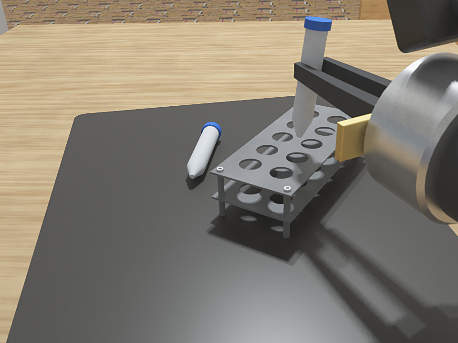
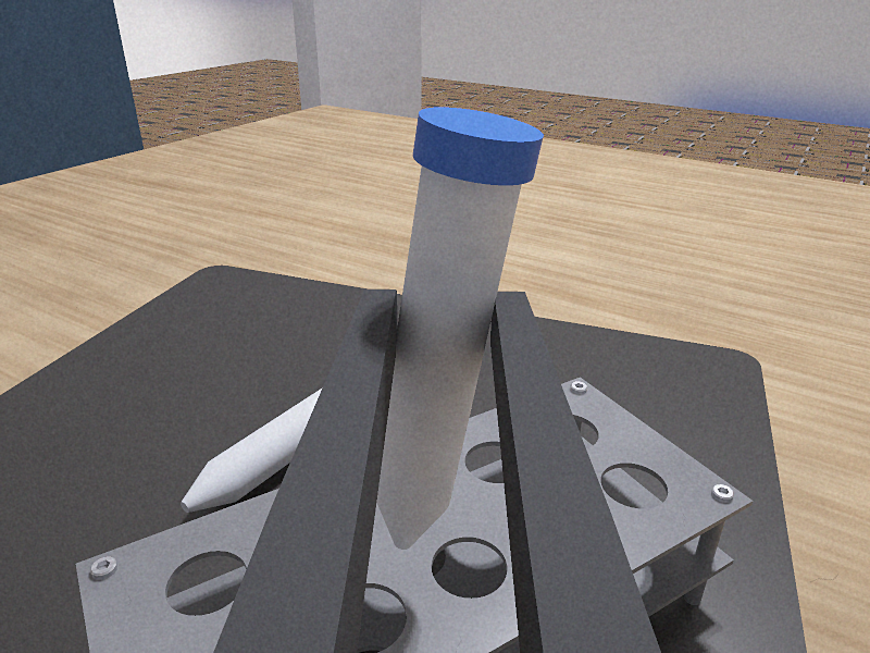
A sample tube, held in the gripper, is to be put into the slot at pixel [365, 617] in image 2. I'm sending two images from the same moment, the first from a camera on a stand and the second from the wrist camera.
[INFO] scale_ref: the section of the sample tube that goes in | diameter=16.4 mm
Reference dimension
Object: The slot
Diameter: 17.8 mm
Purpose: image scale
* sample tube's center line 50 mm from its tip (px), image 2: (438, 349)
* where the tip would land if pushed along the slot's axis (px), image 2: (403, 579)
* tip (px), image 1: (299, 136)
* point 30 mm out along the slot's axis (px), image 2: (358, 515)
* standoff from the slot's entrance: 12 mm
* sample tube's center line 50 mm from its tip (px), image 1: (309, 75)
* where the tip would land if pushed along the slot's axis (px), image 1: (298, 150)
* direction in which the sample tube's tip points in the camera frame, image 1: [-0.09, 0.89, 0.44]
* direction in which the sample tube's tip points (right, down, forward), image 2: [-0.16, 0.87, 0.47]
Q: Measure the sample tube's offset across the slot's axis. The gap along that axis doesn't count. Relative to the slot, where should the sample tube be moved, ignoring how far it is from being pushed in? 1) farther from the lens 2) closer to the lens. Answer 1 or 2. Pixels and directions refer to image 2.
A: 2
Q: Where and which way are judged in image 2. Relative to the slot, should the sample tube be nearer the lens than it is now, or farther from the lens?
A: Nearer
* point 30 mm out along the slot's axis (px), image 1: (298, 122)
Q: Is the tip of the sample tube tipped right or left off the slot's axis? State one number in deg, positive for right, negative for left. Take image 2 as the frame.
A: -8
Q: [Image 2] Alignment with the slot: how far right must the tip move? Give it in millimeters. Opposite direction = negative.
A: -9
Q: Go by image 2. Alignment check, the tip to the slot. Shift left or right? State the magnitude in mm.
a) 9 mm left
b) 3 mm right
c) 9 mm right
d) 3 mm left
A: a
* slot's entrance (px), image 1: (297, 157)
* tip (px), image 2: (402, 542)
